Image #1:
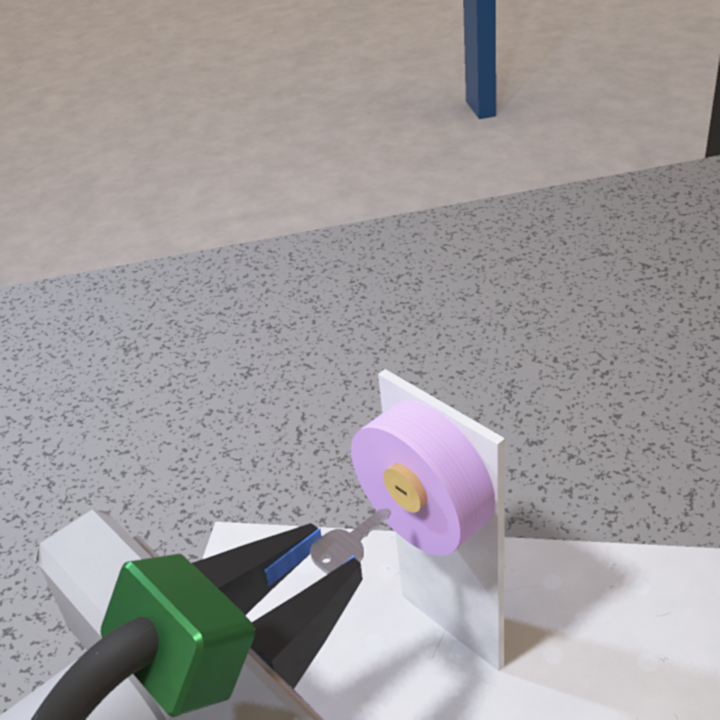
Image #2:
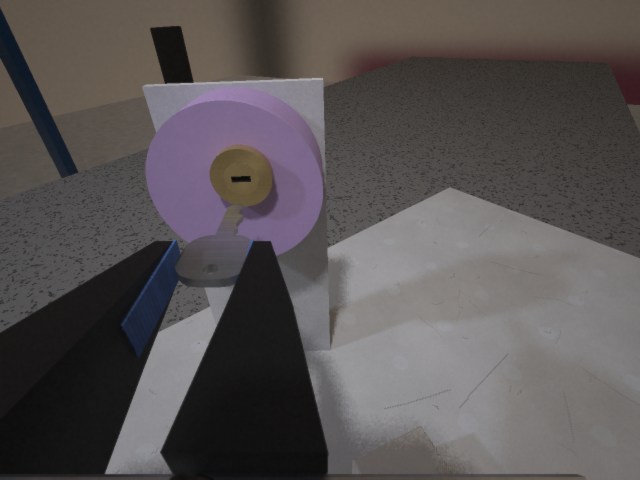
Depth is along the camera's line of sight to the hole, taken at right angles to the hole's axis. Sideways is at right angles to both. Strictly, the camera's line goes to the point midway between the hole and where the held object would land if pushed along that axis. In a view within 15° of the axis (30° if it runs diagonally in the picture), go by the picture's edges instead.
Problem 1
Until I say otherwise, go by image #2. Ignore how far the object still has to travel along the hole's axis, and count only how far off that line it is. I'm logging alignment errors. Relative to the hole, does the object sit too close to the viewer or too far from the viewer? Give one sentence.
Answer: It sits too far from the viewer.
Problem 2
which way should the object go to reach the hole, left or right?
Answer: left
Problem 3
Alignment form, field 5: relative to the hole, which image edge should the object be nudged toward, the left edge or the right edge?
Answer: Left edge
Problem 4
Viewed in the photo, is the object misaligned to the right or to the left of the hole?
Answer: Right
